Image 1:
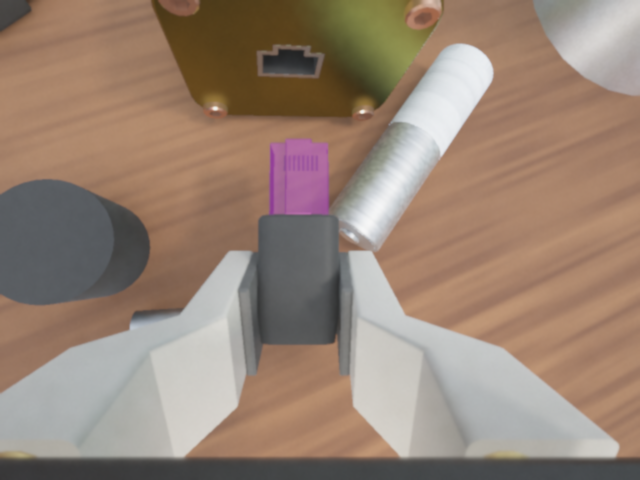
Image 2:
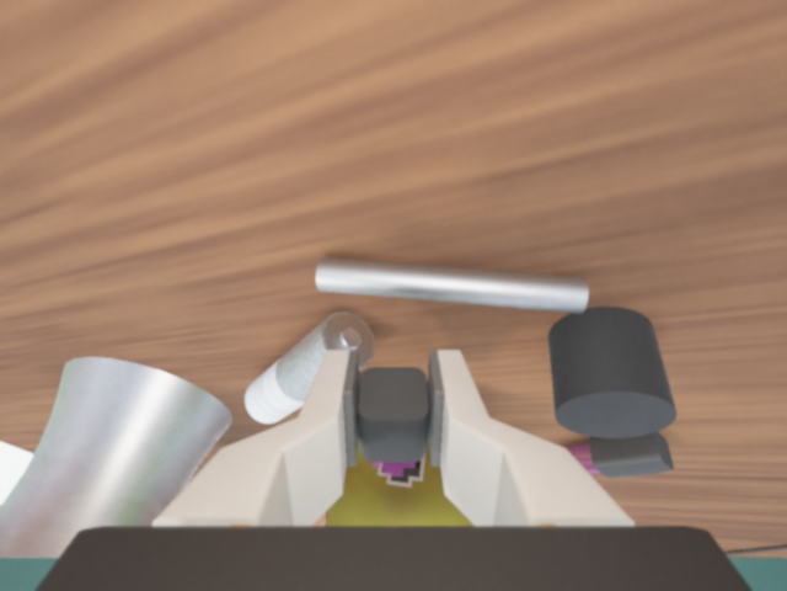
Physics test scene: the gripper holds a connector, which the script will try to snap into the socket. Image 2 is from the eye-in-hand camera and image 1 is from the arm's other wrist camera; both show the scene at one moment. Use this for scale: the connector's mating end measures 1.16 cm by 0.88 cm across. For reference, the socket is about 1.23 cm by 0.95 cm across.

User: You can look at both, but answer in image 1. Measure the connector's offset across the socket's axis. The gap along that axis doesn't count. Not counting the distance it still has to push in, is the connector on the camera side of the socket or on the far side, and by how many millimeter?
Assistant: On the camera side, 4.6 mm.

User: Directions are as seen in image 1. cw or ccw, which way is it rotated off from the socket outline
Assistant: ccw

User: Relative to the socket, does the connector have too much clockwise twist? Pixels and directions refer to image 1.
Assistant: No.

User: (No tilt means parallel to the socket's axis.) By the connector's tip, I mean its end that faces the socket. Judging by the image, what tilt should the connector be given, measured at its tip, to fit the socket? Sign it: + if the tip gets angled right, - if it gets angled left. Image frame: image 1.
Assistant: -3°

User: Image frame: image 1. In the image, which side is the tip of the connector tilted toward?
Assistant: Right

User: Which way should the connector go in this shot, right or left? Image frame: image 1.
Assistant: It should go left.
